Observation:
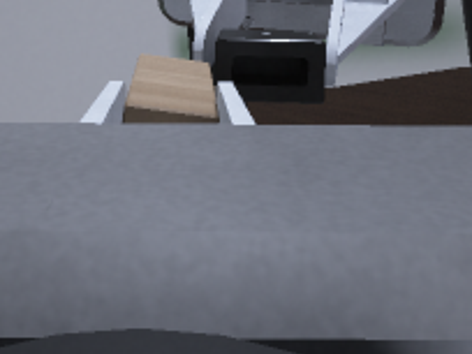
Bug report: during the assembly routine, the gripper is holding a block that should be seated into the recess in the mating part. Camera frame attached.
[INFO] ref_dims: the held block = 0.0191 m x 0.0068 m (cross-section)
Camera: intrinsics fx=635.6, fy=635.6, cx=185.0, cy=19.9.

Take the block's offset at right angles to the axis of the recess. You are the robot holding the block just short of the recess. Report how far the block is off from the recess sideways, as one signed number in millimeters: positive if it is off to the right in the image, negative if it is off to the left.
-25.7 mm
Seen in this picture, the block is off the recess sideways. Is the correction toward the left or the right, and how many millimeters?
Toward the right, 25.7 mm
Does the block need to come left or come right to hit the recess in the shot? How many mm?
Right, 25.7 mm
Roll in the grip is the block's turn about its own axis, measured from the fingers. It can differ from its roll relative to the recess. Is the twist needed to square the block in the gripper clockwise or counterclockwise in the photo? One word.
counterclockwise
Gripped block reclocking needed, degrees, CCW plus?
+7°
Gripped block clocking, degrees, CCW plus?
-7°
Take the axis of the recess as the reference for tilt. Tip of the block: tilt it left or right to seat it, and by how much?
Right by 5°
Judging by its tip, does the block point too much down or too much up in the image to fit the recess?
up
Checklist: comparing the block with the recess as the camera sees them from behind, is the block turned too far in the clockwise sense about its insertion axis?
Yes
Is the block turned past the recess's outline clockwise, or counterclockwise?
clockwise
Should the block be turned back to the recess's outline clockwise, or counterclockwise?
counterclockwise
